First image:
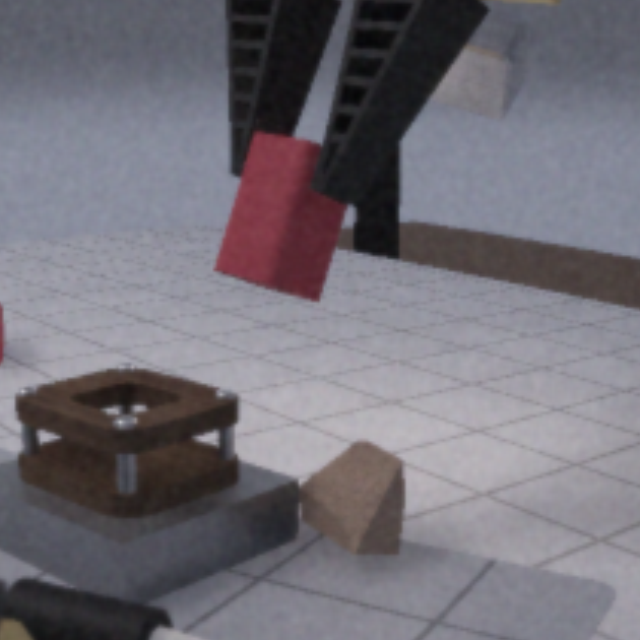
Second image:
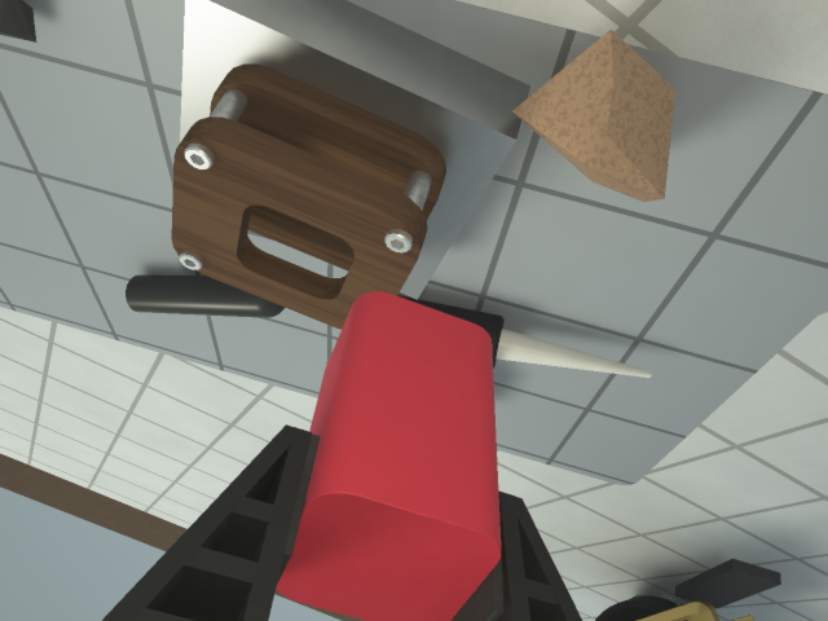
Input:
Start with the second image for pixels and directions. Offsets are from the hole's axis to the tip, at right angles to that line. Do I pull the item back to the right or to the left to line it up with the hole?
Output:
left

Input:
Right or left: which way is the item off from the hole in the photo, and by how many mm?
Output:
Right, 27.8 mm

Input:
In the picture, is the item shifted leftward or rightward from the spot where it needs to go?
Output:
It's shifted rightward.

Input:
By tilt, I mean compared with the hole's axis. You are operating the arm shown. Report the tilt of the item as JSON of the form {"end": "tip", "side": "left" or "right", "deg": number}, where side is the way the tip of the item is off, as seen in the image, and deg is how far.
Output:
{"end": "tip", "side": "left", "deg": 4}

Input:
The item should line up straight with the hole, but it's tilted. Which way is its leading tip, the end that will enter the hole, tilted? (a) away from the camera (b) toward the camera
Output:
a

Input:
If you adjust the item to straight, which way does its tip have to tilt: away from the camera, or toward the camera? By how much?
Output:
Toward the camera, 21 degrees

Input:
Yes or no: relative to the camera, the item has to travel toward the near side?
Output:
No

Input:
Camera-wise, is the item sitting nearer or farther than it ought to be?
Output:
nearer
